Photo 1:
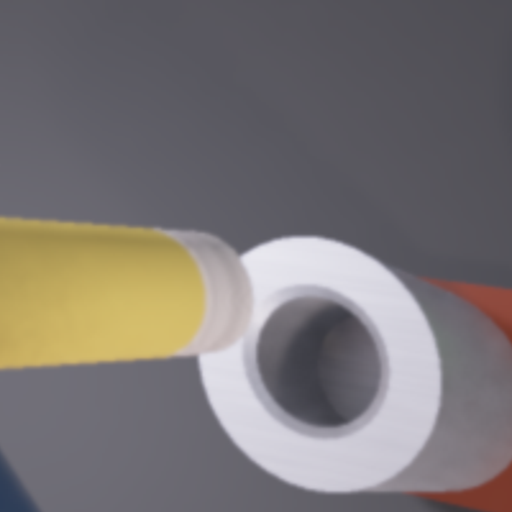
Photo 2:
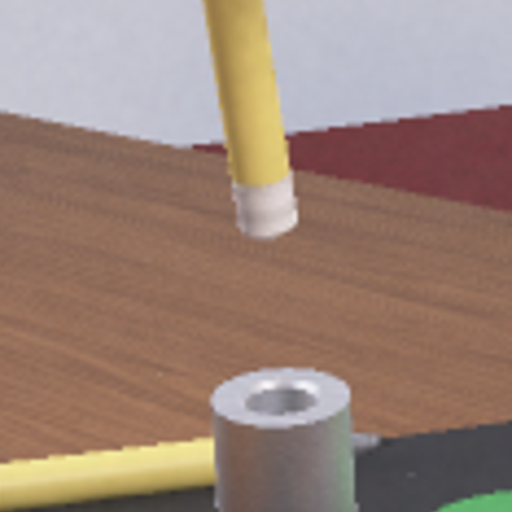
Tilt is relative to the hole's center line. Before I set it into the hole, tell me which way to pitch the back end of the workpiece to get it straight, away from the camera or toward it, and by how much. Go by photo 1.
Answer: Toward the camera by 4°

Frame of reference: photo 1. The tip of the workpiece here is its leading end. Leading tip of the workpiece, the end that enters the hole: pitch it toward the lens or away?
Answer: Away

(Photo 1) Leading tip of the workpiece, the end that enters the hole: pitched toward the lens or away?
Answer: Toward the lens

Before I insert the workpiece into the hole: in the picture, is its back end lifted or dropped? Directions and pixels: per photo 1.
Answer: Dropped

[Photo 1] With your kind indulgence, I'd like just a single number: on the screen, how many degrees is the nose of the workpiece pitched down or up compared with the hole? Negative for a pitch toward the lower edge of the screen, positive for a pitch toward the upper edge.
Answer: +6°

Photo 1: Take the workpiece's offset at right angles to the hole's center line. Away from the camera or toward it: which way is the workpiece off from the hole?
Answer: away

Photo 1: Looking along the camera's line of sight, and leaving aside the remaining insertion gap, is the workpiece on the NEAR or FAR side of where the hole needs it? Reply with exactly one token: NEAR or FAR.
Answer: FAR

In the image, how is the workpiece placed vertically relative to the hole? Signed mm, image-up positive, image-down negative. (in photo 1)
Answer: +4.1 mm
